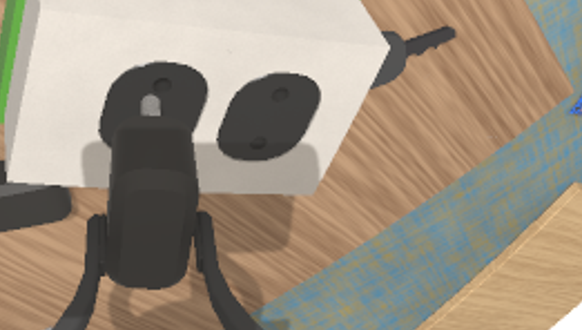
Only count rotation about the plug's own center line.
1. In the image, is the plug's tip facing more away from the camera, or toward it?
Away
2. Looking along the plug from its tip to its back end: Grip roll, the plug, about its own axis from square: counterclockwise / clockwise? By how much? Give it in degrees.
Counterclockwise, 6.9°
